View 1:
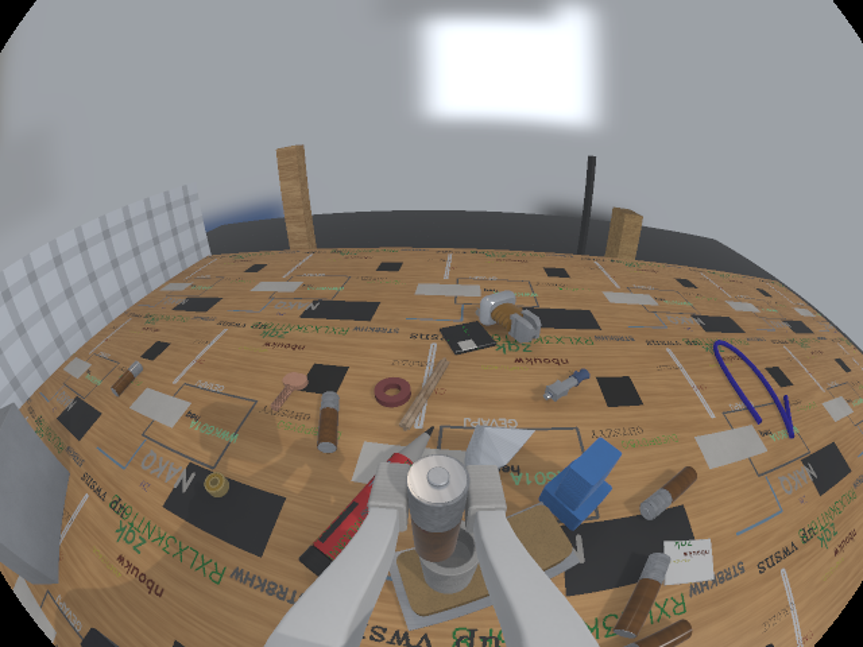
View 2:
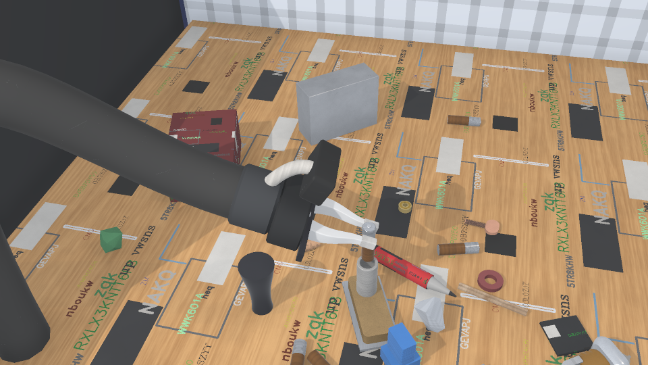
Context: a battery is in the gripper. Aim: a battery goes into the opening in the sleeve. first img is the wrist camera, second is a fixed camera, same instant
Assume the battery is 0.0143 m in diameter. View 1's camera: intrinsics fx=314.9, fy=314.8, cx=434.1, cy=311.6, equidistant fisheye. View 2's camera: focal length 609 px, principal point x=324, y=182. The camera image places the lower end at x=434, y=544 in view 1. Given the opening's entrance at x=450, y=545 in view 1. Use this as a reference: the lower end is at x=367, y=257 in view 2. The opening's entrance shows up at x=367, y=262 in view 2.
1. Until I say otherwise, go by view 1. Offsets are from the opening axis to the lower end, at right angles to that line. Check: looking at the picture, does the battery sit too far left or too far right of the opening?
Too far left
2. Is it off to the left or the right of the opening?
left
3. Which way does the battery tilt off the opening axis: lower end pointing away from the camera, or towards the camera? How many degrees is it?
0°
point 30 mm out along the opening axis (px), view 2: x=368, y=244
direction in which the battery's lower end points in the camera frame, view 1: [-0.01, 0.87, 0.50]
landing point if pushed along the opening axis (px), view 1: x=435, y=546
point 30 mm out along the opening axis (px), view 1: x=452, y=515
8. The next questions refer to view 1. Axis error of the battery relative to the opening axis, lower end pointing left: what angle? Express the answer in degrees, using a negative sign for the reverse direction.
2
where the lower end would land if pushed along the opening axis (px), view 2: x=367, y=258
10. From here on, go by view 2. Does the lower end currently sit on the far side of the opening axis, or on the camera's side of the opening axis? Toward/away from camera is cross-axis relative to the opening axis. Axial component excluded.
far side
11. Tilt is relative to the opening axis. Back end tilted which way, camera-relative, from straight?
Toward the camera.
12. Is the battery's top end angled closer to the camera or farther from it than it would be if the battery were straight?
It's angled closer to the camera.
